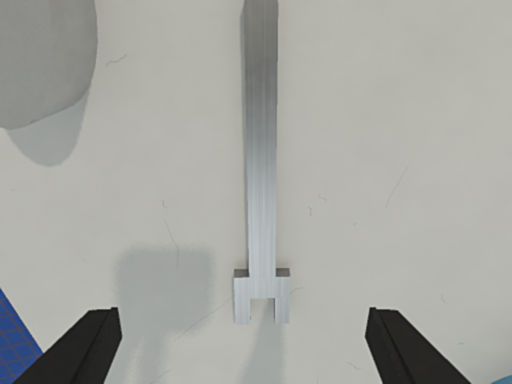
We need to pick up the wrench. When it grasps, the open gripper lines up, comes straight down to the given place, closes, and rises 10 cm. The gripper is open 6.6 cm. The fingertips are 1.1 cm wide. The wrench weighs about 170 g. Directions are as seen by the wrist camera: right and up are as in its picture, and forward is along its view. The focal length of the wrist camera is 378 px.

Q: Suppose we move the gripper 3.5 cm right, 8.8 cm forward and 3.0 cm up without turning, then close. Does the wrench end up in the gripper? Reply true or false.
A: false
